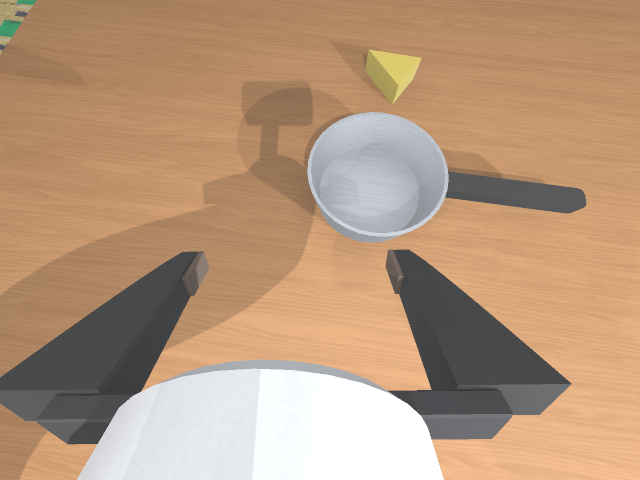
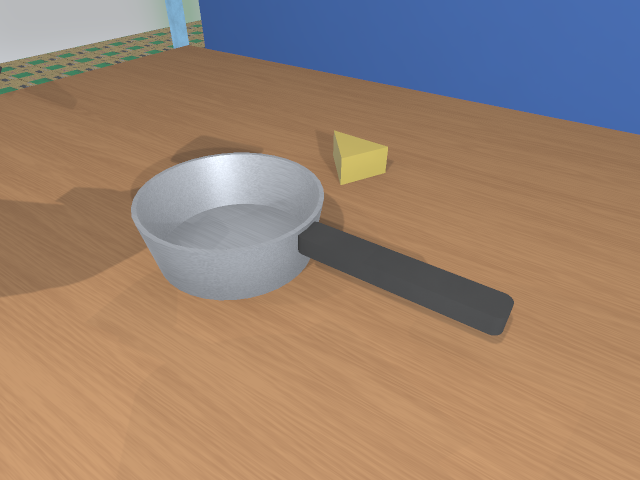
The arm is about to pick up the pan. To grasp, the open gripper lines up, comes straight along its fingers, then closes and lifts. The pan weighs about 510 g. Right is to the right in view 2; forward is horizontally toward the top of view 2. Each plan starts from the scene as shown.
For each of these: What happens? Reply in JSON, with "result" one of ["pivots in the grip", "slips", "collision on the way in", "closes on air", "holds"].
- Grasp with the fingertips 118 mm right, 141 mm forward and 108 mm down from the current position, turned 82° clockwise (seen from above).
{"result": "closes on air"}
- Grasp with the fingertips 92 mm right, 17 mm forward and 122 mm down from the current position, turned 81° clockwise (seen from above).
{"result": "pivots in the grip"}
